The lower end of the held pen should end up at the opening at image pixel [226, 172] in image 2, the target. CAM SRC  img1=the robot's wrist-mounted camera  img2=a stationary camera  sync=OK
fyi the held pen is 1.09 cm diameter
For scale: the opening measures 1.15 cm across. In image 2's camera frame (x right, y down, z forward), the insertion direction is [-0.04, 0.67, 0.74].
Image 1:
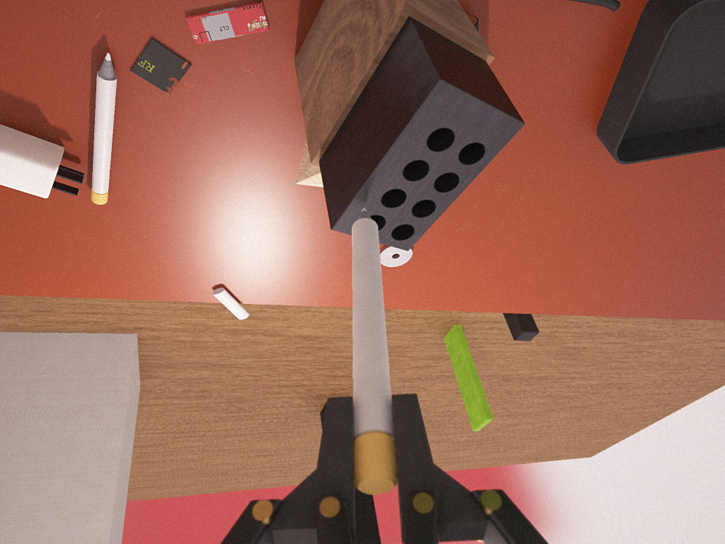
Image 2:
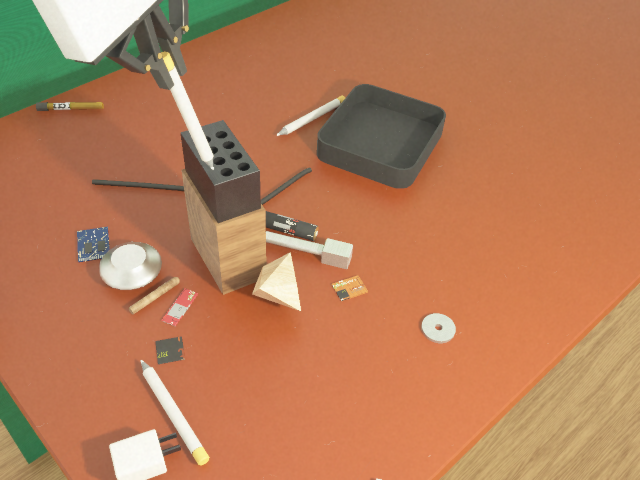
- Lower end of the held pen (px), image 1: (364, 208)
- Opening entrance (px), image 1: (373, 223)
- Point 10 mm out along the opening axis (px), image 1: (377, 239)
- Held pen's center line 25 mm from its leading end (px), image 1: (365, 243)
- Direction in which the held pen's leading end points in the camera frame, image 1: [-0.02, -0.65, 0.76]
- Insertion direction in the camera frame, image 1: [-0.17, -0.78, 0.61]
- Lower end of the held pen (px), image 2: (212, 169)
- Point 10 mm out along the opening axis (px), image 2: (226, 163)
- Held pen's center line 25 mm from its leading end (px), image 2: (203, 148)
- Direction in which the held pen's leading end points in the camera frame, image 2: [0.20, 0.64, 0.74]
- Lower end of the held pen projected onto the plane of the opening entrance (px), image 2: (212, 170)
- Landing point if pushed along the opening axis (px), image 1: (363, 206)

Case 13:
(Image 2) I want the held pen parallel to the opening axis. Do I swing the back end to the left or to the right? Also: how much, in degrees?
14° right

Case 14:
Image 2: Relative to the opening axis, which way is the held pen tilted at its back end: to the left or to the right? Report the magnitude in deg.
14° left

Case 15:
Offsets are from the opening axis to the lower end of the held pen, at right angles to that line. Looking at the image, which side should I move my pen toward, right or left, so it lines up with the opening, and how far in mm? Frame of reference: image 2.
Right, 12.2 mm

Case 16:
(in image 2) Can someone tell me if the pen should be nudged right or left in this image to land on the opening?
It should be nudged right.

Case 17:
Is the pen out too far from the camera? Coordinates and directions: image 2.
Yes

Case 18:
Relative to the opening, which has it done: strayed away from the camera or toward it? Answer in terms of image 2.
away

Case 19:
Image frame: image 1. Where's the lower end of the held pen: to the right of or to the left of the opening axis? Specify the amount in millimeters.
2.6 mm left
